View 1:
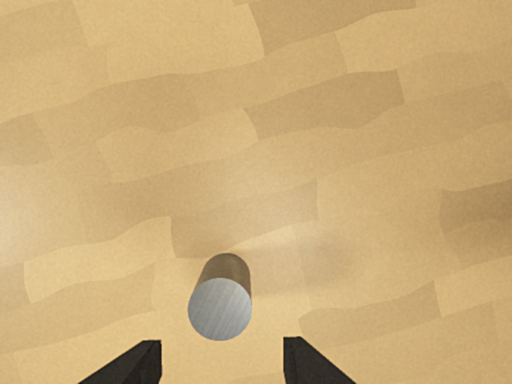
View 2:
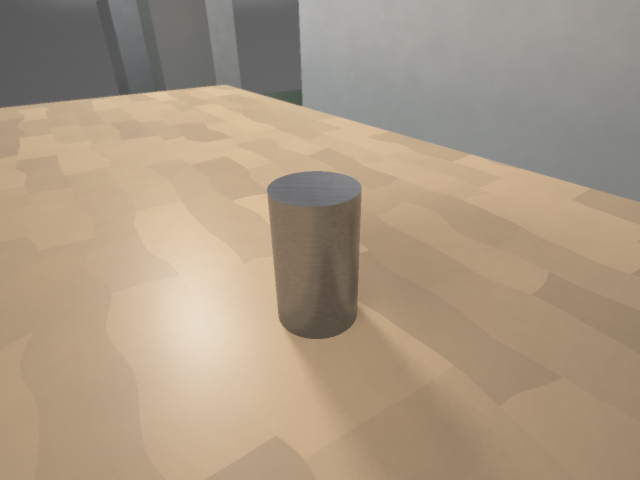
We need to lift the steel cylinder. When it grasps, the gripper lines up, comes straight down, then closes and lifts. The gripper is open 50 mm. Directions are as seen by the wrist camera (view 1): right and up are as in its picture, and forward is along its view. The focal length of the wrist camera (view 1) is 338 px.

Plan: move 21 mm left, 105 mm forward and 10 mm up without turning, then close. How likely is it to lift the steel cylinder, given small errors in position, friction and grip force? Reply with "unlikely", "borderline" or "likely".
unlikely

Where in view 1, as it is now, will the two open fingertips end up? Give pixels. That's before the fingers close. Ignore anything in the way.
(173, 272) and (242, 271)

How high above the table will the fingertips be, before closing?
37 mm

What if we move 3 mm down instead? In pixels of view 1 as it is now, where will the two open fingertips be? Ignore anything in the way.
(162, 364) and (282, 360)

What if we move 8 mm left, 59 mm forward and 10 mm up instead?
(176, 290) and (261, 288)
